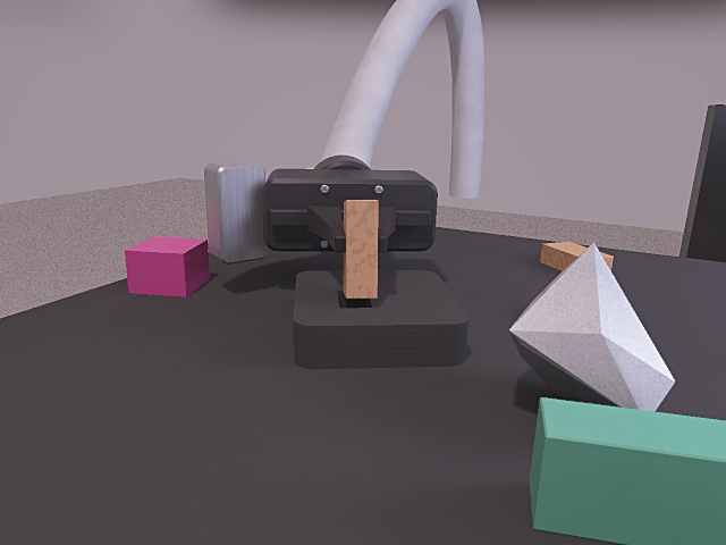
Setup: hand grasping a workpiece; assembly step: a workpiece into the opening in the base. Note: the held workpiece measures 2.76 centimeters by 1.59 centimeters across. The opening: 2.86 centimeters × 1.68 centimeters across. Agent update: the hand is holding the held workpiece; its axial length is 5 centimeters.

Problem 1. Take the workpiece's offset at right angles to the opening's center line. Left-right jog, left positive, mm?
2.9 mm
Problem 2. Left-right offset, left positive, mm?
-2.9 mm
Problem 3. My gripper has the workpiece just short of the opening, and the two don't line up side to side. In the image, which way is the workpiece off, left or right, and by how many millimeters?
Right, 2.9 mm
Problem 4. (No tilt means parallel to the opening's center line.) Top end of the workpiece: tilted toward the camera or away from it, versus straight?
Away
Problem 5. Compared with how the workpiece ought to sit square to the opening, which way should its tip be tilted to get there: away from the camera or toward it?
Away from the camera
